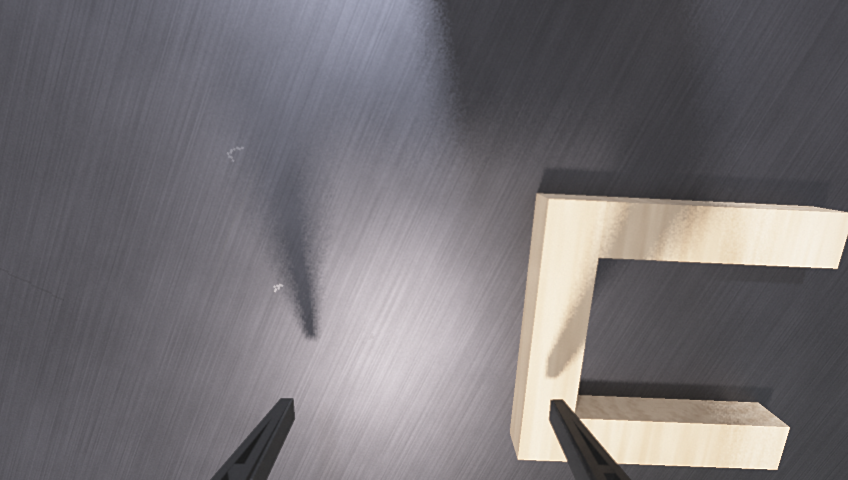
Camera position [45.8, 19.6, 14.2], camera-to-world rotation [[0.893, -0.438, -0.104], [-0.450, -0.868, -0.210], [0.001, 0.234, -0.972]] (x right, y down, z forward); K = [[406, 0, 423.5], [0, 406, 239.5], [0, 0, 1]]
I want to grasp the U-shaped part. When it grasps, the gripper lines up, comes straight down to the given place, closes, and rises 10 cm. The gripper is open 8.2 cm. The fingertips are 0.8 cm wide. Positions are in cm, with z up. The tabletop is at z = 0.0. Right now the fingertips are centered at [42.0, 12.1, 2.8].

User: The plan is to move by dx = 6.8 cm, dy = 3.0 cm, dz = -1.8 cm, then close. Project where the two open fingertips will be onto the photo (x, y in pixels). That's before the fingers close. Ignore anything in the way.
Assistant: [439, 221] and [685, 222]

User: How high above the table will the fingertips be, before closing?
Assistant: 1.0 cm

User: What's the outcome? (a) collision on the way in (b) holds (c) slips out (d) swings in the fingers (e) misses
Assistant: a
